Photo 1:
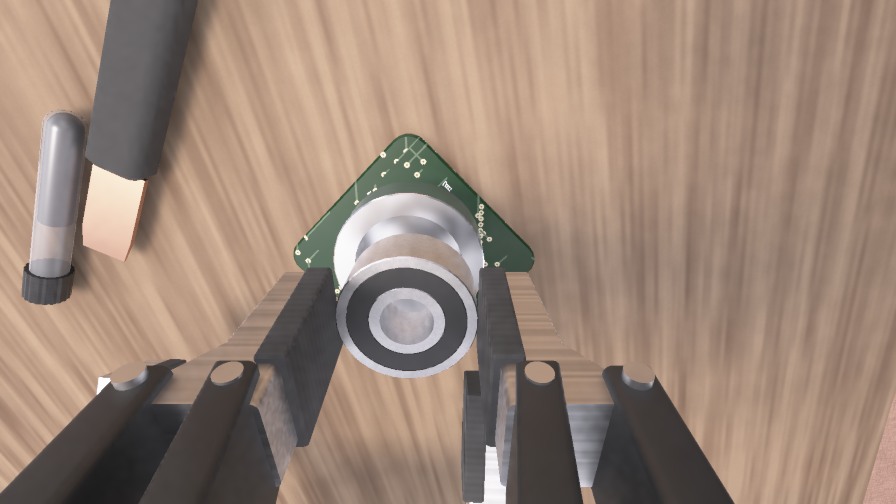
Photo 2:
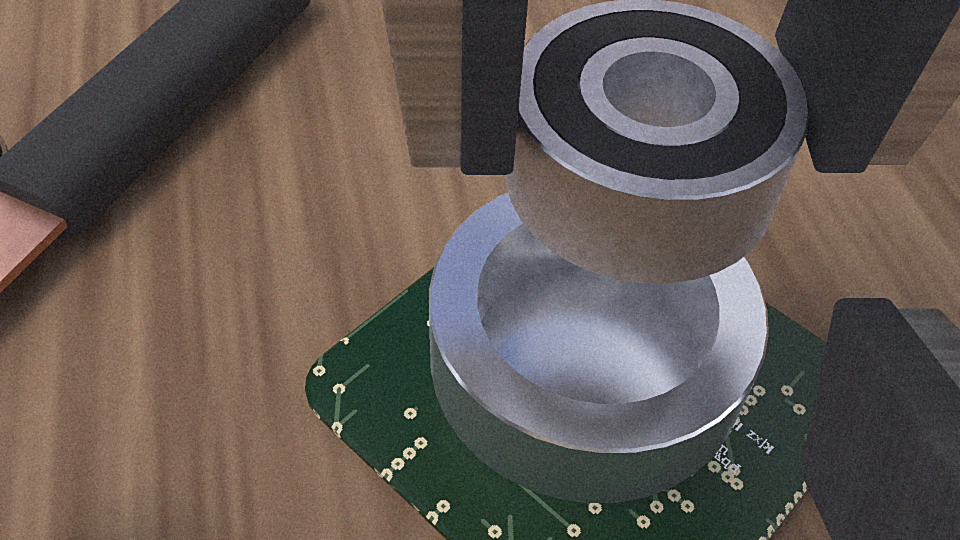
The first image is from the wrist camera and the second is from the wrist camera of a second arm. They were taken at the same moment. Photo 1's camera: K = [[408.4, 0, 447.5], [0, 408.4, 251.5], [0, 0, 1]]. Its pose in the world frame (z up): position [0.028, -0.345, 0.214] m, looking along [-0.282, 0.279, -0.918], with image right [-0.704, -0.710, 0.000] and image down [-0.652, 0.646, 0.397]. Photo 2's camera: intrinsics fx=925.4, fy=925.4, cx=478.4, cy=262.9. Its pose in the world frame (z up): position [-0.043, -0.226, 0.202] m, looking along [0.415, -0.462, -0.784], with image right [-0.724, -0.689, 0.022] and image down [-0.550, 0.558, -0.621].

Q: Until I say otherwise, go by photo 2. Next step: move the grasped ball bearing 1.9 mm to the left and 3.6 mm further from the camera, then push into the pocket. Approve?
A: Not yet. That move goes the wrong way. Shift the grasped ball bearing 1.9 mm to the left and 3.6 mm nearer to the camera. Then push it straight in.
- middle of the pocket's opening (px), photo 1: x=409, y=266
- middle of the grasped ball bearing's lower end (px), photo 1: x=411, y=292
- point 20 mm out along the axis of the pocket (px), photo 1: x=402, y=297
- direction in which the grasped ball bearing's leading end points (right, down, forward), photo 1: [0.00, -0.40, 0.92]
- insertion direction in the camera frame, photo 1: [0.00, -0.40, 0.92]
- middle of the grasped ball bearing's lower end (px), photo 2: x=639, y=176
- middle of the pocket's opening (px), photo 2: x=597, y=297
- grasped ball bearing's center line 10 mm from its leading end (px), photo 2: x=652, y=118
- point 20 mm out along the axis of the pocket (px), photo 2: x=617, y=204
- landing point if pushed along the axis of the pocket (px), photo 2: x=615, y=281
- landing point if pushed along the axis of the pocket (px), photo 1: x=417, y=258
